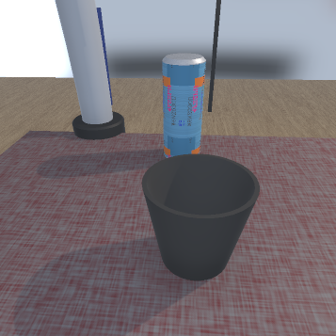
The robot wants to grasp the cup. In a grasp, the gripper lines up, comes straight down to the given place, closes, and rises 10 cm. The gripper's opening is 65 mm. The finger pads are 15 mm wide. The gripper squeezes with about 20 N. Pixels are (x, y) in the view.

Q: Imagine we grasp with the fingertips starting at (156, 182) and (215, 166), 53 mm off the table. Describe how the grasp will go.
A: A finger catches its edge, and pushes it aside.
